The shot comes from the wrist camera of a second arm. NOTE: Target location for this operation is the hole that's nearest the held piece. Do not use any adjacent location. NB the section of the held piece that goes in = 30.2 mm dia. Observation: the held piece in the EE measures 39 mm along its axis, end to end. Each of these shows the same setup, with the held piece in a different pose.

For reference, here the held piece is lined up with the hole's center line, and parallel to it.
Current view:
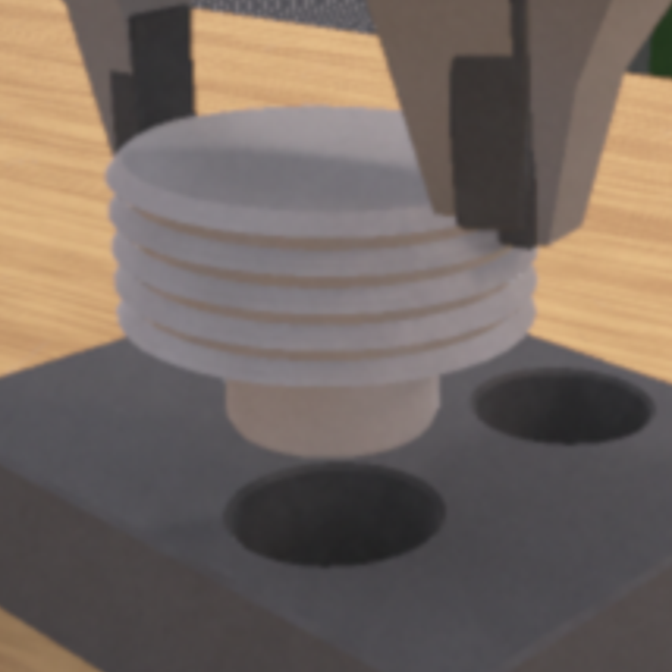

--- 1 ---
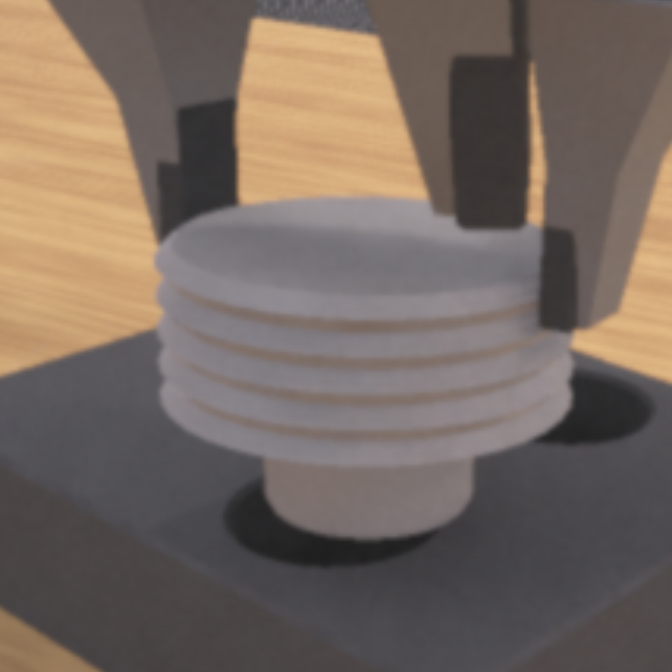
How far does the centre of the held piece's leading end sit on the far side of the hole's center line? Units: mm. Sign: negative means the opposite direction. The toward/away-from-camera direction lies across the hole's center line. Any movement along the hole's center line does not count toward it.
-3.4
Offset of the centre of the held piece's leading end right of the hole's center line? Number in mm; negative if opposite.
+5.1
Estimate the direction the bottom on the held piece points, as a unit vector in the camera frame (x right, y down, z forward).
[-0.06, 0.93, 0.37]
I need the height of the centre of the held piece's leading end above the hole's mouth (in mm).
4.3 mm
